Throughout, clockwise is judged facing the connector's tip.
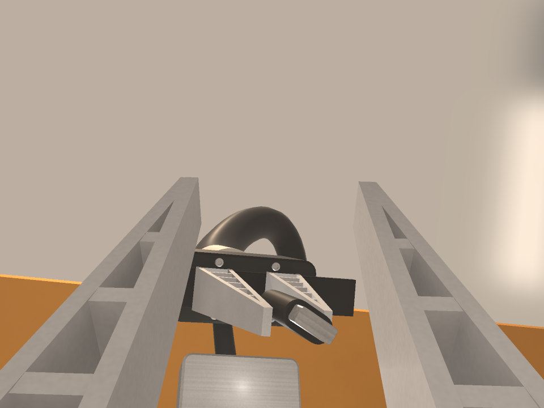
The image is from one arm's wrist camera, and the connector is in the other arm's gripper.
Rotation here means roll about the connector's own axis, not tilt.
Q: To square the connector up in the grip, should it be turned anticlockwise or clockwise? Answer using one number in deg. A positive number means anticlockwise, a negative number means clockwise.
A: 29

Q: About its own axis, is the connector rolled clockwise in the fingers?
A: Yes
